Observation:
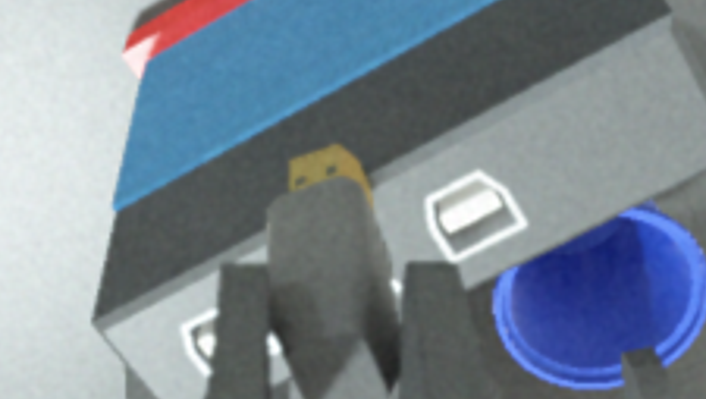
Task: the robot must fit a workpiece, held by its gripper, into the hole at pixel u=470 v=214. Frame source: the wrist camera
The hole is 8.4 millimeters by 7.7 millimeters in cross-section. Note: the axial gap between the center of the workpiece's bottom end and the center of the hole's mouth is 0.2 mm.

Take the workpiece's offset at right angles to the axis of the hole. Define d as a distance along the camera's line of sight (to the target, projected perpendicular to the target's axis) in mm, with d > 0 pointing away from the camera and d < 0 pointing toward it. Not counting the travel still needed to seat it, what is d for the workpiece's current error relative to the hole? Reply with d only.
-7.0

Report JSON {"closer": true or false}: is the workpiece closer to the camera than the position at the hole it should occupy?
{"closer": true}

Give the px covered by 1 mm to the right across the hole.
9.1

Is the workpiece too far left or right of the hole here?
left

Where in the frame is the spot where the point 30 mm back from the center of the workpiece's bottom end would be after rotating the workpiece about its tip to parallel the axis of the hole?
(333, 337)

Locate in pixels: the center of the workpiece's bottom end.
(326, 179)

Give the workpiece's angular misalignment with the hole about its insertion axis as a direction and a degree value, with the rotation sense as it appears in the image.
clockwise 11 deg

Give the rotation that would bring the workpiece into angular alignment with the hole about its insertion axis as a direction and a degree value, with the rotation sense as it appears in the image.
anticlockwise 11 deg

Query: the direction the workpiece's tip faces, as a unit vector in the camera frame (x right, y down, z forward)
[-0.01, -0.49, 0.87]

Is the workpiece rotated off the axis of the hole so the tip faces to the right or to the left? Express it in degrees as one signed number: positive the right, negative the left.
0

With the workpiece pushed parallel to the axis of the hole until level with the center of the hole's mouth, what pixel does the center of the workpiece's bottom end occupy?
(326, 178)

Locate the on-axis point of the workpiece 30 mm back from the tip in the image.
(335, 334)

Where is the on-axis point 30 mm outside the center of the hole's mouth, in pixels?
(506, 377)

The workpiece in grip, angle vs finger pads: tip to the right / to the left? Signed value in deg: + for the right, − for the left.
0
